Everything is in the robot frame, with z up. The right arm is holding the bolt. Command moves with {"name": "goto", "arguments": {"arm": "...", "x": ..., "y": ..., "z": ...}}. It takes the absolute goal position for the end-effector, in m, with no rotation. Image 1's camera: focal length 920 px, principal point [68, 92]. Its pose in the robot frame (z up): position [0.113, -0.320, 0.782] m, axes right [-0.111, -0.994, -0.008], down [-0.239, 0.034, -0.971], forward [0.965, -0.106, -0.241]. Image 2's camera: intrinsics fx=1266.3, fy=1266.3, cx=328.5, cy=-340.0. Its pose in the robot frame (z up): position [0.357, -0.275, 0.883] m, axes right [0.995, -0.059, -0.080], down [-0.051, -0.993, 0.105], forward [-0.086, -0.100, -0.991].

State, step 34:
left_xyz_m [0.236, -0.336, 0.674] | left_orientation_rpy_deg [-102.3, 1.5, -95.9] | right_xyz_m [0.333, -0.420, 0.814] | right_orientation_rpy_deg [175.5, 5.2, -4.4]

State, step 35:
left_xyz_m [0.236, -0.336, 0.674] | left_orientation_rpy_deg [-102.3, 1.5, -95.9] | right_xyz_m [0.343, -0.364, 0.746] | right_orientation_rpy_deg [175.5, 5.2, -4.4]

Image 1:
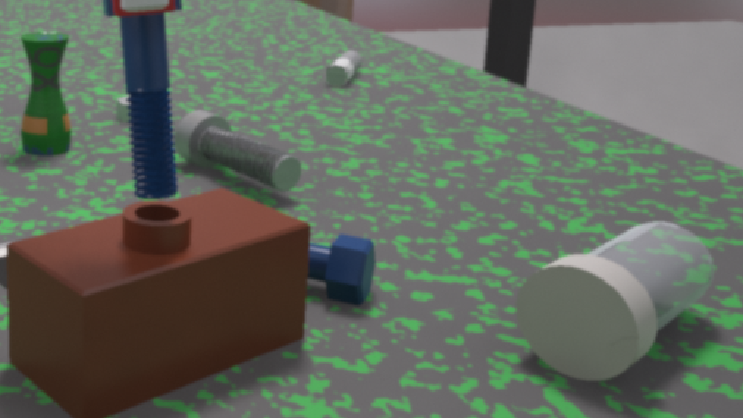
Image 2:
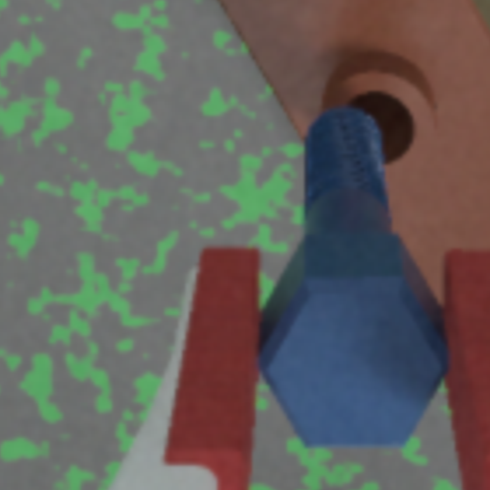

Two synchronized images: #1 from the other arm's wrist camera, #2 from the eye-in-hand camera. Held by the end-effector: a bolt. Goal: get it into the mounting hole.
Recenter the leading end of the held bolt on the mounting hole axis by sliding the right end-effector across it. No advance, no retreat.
{"name": "goto", "arguments": {"arm": "right", "x": 0.348, "y": -0.365, "z": 0.746}}
